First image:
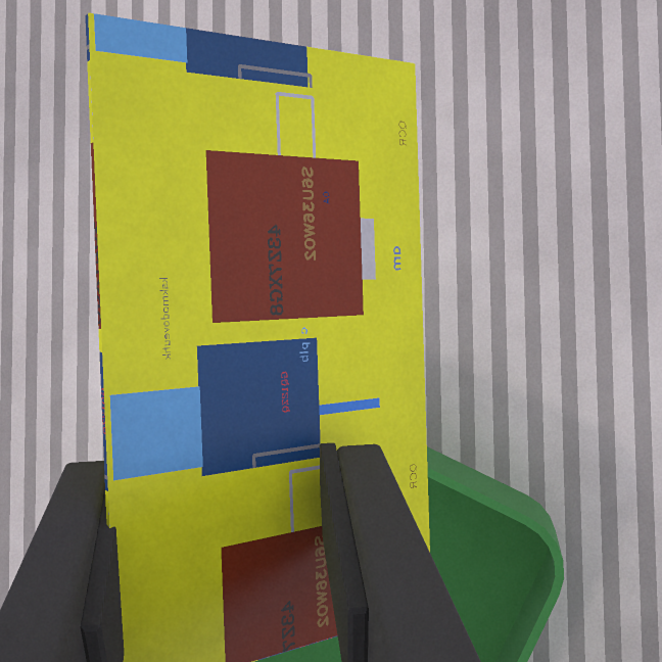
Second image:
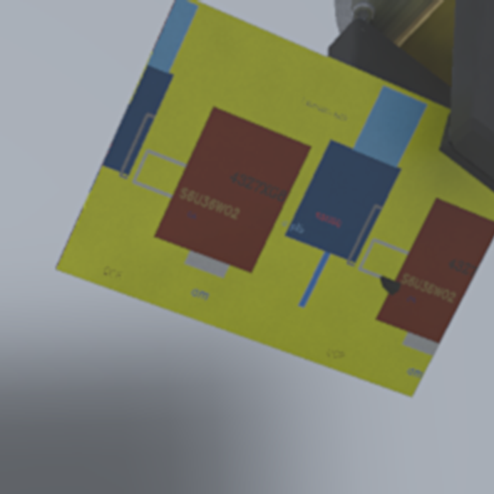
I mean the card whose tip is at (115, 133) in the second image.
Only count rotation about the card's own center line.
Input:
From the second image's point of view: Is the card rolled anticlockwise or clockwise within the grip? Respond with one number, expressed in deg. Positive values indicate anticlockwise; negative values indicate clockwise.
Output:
32
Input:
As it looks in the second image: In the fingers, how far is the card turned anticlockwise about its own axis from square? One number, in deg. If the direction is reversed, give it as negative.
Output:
32
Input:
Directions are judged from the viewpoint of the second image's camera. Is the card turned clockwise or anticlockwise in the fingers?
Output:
Anticlockwise
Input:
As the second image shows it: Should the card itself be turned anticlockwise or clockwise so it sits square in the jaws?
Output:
Clockwise
